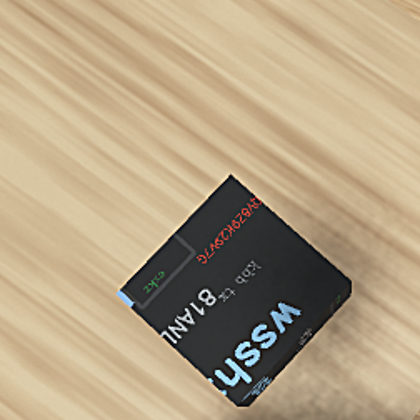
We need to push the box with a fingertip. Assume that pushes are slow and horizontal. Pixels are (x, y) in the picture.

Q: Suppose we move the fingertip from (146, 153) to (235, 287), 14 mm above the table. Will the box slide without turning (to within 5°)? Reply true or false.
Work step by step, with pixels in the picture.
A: In the picture, it goes mostly down.
The center of mass is at (240, 294).
The push's line passes through the center of mass.
Pushing down, through the center of mass, slides it with almost no turn.
Answer: true
